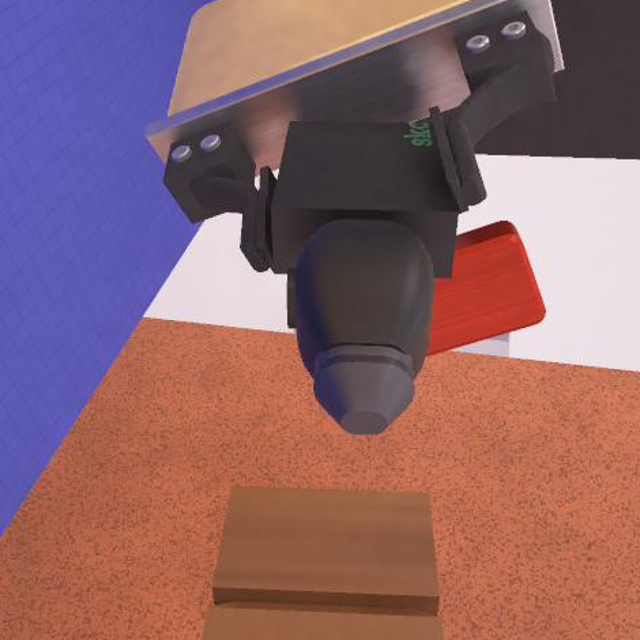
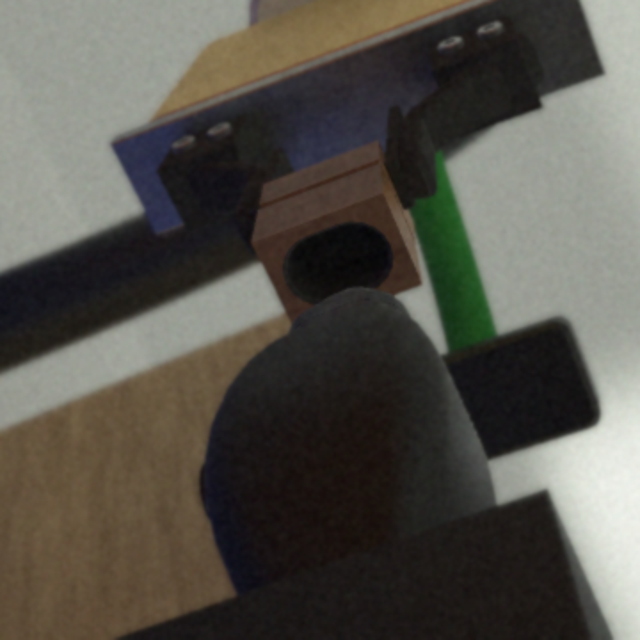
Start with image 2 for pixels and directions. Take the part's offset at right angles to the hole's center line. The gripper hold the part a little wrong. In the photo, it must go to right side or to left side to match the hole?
Left side
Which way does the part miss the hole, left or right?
right
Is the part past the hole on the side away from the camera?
No
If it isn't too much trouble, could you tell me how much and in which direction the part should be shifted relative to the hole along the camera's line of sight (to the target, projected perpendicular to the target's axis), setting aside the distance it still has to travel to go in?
6 mm away from the camera
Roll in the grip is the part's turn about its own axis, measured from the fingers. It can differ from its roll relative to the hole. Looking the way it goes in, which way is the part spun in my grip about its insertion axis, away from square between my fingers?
Counterclockwise
